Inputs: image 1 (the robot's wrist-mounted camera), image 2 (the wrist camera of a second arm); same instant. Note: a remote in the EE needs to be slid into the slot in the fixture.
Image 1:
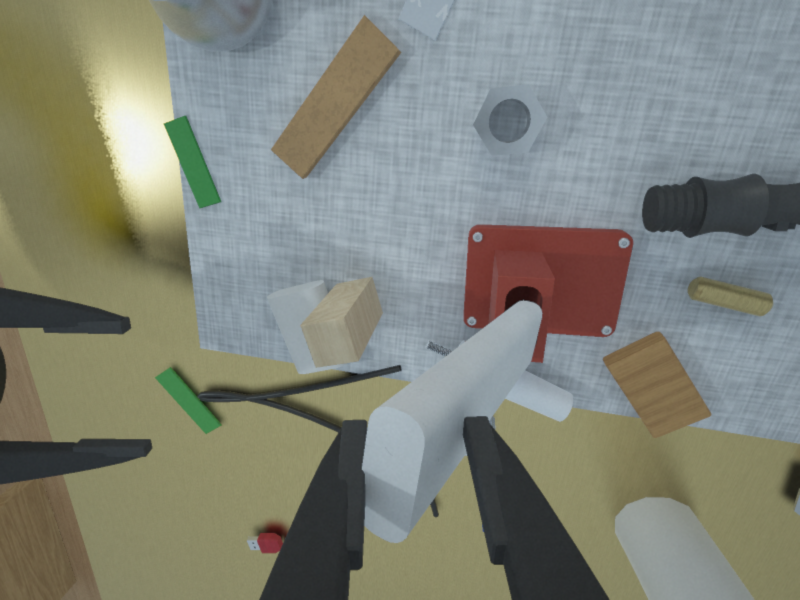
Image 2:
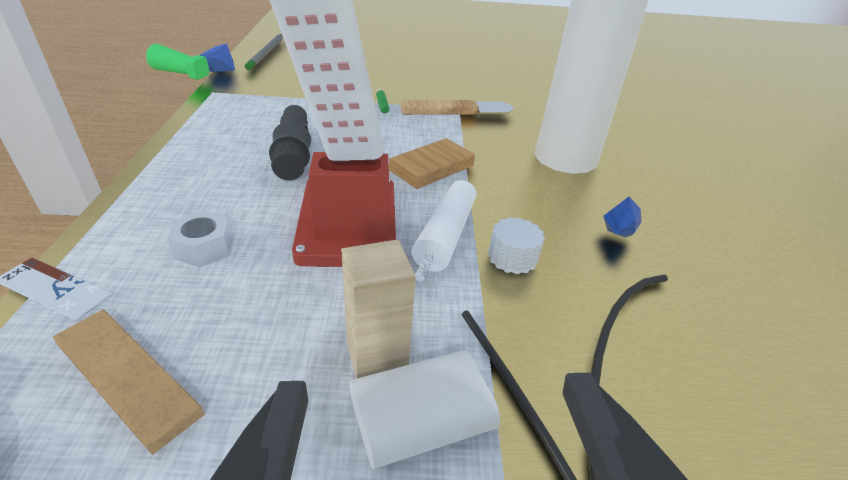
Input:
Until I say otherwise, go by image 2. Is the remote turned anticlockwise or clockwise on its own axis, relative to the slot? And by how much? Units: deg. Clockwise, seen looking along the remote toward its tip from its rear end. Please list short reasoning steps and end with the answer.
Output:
Across its tip, its midline runs from (327, 151) to (383, 149)
Matched to the slot, that would run from (327, 154) to (383, 147)
So it's rolled about 6° clockwise
Answer: clockwise, 6°
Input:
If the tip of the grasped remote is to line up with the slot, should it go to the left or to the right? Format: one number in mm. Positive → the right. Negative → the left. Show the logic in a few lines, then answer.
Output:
Tip at (355, 150), slot at (349, 163)
Gap along the axis ≈ 8.5 mm
Pushed straight in, it lands at (355, 163)
Its miss has a component of 5.8 px to the right
Scale that way ≈ 1.69 px/mm
Offset = 5.8 / 1.69 = 3.4 mm
Answer: -3.4
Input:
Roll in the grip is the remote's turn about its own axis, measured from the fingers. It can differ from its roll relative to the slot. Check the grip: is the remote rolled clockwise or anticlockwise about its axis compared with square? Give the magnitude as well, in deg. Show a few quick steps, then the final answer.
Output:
Across its tip, its midline runs from (327, 151) to (383, 149)
Square in the fingers, that would run from (327, 155) to (383, 146)
So it's rolled about 10° clockwise
Answer: clockwise, 10°
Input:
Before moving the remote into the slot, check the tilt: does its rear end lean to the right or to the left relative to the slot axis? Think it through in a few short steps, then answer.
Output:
Tip at (355, 150)
50 mm back along its center line: (335, 82)
If it were straight, that would be at (353, 64)
The difference has a component of 18.0 px to the left
At about 1.99 px/mm, that's 18.0 / 1.99 = 9.0 mm
Its rear end leans asin(9.0 / 50) = 10° that way, so its tip points to the right
Answer: left
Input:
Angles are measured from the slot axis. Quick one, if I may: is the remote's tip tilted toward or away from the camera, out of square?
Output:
Away
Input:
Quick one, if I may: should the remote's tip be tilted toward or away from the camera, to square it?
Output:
Toward
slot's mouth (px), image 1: (521, 320)
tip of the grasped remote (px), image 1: (522, 334)
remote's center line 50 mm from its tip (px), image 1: (492, 366)
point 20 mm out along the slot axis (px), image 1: (525, 339)
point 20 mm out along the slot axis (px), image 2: (348, 132)
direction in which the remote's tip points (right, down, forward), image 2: [0.08, 0.51, 0.86]
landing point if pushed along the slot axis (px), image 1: (520, 327)
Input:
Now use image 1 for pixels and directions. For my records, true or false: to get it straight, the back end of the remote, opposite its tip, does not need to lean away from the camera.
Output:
False
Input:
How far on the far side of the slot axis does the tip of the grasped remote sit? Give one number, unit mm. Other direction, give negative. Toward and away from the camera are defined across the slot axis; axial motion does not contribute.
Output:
3.2
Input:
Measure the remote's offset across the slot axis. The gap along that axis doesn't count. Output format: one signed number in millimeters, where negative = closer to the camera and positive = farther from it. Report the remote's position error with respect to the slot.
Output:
3.2
